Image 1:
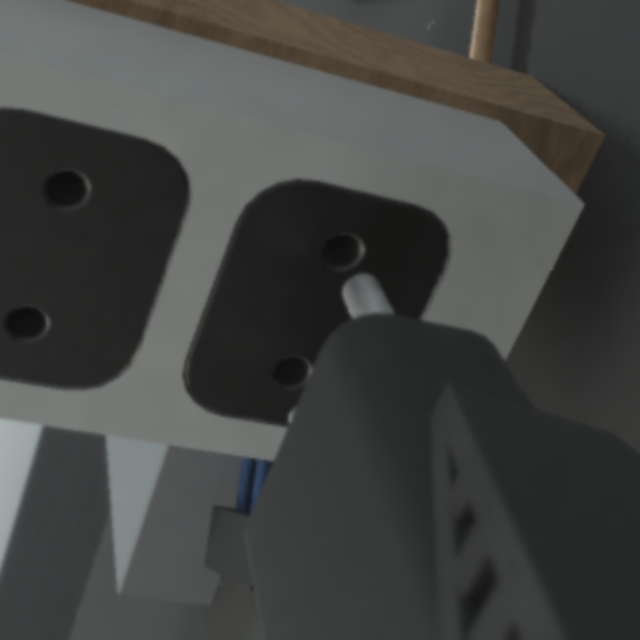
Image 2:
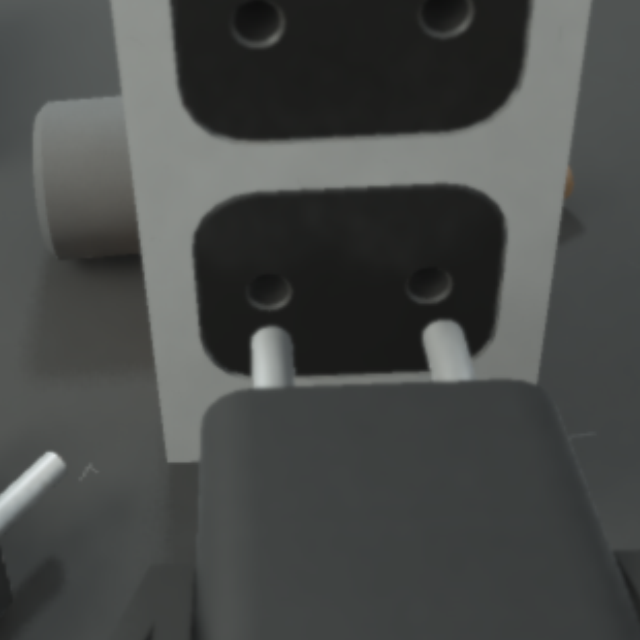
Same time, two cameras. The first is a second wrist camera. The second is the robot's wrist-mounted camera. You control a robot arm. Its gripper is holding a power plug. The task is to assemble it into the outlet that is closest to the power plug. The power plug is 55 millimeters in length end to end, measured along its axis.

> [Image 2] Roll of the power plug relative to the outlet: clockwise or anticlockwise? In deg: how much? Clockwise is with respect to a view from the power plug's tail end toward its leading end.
0°
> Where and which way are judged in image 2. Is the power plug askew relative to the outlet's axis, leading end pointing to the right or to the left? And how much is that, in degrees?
0°
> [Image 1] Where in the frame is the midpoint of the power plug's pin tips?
(331, 352)
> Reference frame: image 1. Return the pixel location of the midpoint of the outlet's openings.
(316, 314)
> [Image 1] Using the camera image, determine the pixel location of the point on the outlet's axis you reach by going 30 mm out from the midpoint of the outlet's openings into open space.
(382, 487)
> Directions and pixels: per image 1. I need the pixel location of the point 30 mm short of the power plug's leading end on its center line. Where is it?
(407, 553)
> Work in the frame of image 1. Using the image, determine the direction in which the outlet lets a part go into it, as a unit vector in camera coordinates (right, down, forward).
[-0.16, -0.39, 0.91]
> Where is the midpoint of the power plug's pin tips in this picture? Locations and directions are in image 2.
(356, 335)
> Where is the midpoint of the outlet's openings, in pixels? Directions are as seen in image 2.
(348, 288)
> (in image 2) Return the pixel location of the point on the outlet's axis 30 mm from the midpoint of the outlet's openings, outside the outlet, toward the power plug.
(384, 498)
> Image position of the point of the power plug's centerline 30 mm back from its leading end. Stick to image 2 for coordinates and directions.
(396, 575)
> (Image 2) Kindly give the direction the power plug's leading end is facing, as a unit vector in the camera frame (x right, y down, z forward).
[0.02, -0.51, 0.86]
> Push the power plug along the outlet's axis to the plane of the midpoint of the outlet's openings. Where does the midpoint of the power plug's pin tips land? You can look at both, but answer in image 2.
(348, 289)
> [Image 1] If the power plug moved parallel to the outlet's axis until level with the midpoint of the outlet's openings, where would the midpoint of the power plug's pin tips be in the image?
(317, 314)
